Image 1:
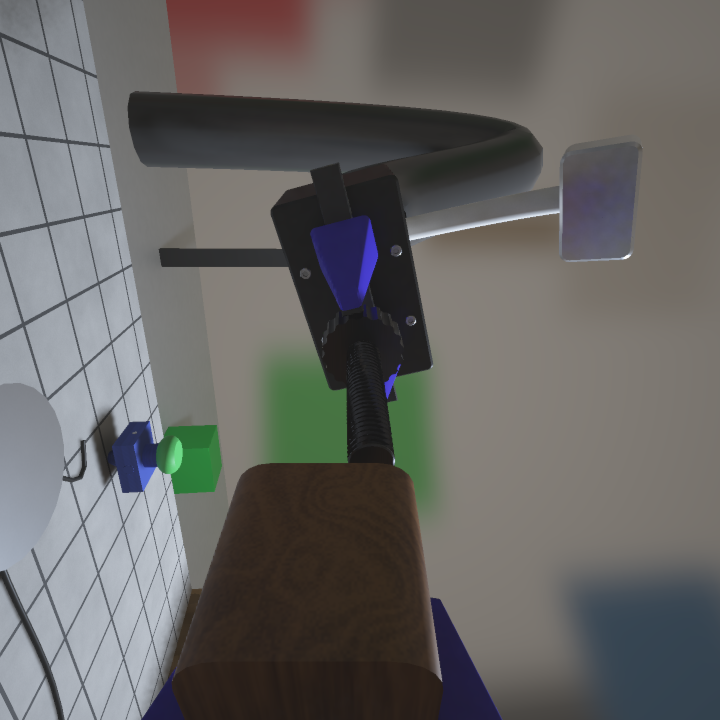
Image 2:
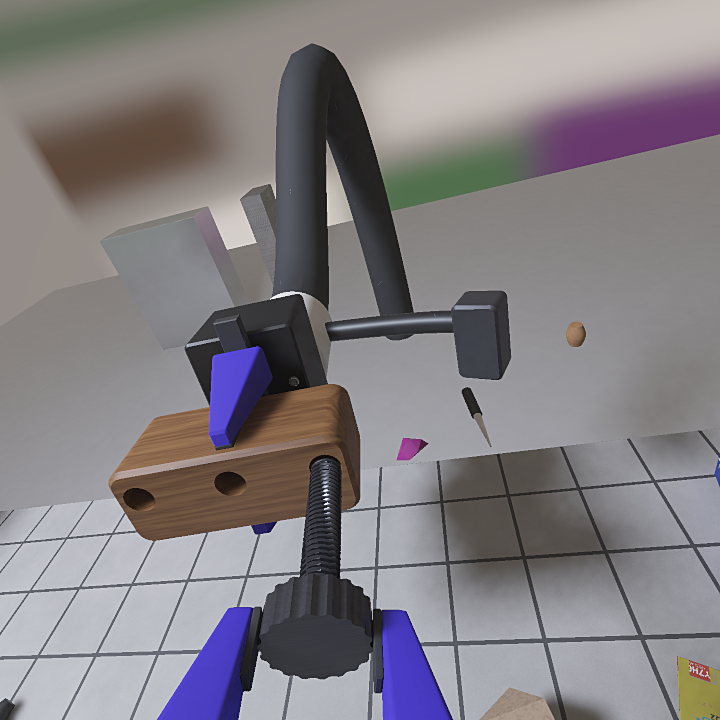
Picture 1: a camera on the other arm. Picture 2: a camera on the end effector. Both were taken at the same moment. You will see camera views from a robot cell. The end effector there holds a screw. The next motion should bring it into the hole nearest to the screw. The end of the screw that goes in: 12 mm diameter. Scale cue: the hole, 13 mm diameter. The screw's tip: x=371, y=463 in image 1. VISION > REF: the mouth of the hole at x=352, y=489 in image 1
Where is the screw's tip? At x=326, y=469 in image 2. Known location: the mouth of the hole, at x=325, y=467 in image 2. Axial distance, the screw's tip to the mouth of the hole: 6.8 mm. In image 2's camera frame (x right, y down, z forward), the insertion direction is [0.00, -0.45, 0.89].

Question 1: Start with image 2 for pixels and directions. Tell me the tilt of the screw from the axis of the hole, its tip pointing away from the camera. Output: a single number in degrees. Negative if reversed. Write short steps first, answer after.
If it were straight, the screw would be seen about 41° from end-on
It's seen about 43° from end-on
Its tail end leans 43 - 41 = 2° farther from the camera, so its tip points closer to the camera
Answer: -2
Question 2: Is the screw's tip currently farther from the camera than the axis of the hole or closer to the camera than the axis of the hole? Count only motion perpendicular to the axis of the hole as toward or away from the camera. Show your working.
Image 2: tip at x=326, y=469, hole at x=325, y=467
Image 1: tip at x=371, y=463, hole at x=352, y=489
Let g be the gap along the axis, d the offset away from image 2's camera, and s the offset to the right in image 2
s ≈ 0.4 mm
In image 2 it looks 0.7 mm out along the axis: 0.66 g + 0.76 d = 0.7
In image 1 it looks 6.3 mm out along the axis: 0.72 g - 0.24 d + 0.65 s = 6.3
Solving: g = 6.7 mm, d = -4.9 mm
Answer: Closer
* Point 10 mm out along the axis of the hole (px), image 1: x=352, y=460
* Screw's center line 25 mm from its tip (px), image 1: x=366, y=402
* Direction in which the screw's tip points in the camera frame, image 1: [0.03, 0.51, -0.86]
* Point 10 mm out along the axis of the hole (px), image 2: x=323, y=485
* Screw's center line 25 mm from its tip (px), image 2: x=323, y=523
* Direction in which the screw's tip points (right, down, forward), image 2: [-0.03, -0.48, 0.88]
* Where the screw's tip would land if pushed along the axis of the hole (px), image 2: x=327, y=457
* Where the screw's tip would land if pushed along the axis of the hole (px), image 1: x=372, y=483
